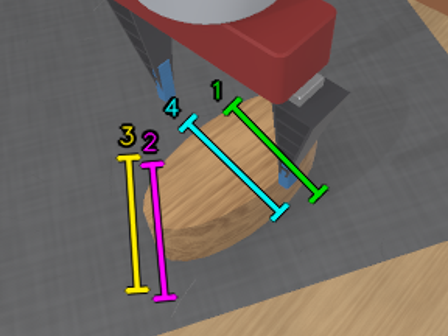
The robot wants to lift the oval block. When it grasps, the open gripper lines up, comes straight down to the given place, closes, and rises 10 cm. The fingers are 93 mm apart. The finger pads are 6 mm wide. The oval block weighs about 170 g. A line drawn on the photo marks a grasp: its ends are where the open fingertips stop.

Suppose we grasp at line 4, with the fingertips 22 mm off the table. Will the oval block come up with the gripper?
Yes
